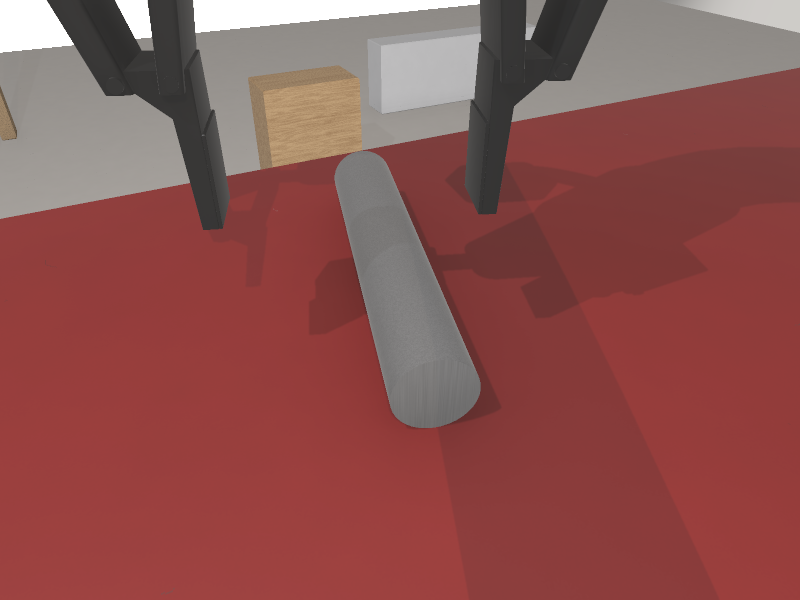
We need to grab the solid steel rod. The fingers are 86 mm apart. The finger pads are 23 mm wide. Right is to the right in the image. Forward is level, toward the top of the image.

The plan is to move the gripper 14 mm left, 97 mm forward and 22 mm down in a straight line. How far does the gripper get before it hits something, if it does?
All the way
